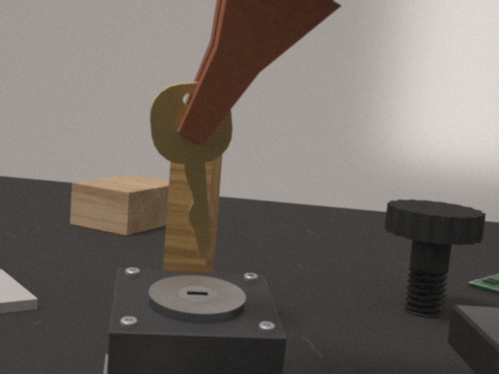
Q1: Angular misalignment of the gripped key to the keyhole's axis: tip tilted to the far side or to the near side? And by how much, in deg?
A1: 0°

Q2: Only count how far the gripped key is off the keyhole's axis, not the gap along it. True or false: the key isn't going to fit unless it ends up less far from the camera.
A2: False

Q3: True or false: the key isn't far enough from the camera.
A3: True

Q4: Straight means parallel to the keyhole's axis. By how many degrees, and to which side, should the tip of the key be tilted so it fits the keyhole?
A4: 9° to the left

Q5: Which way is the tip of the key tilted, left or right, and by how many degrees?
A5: Right, 9 degrees

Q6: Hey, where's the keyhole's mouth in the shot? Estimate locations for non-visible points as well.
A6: x=197, y=293

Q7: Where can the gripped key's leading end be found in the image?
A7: x=201, y=256

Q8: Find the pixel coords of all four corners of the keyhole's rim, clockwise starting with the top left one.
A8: x=186, y=291, x=207, y=292, x=208, y=295, x=187, y=294

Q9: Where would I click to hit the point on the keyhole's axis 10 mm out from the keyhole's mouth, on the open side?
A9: x=199, y=264

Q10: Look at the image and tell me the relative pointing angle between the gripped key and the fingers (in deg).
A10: 33°

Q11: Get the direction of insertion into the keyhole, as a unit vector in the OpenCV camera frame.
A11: [-0.09, 0.96, 0.25]

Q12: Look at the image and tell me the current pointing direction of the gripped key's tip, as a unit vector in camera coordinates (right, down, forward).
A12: [0.06, 0.97, 0.25]

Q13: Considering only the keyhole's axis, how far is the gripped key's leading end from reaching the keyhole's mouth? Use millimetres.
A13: 13.9 mm

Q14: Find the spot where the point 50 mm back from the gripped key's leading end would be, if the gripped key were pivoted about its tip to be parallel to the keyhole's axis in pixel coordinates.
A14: x=214, y=100
